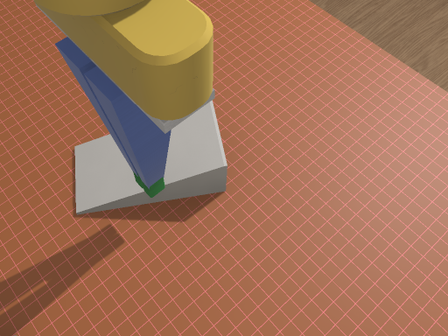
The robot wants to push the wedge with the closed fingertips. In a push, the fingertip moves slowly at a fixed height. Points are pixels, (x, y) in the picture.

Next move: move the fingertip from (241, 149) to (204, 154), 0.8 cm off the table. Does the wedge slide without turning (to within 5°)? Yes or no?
Yes

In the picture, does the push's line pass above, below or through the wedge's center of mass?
Through it
